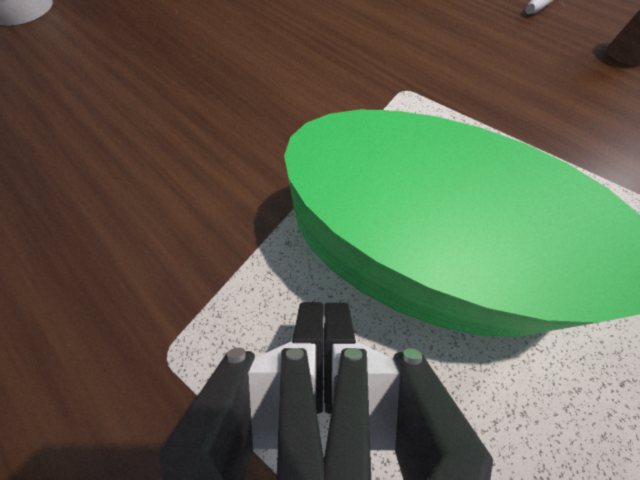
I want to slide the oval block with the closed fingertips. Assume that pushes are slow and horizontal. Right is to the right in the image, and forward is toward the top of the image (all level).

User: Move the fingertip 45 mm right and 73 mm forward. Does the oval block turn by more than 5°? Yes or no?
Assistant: Yes

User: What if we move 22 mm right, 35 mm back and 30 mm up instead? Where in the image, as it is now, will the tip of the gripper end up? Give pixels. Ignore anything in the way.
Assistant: (416, 472)

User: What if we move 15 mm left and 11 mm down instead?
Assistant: (288, 335)

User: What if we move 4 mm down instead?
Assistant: (323, 334)
